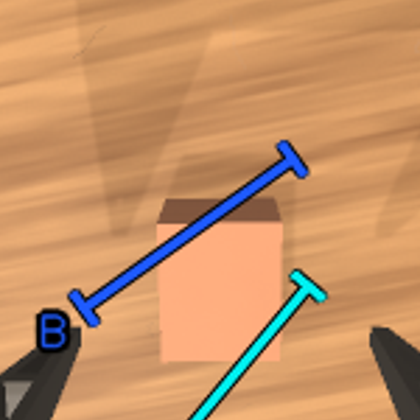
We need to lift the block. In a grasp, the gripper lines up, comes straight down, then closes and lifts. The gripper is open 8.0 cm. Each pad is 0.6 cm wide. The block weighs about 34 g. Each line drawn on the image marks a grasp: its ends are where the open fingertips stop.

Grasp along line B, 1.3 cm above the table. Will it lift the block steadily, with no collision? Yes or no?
No
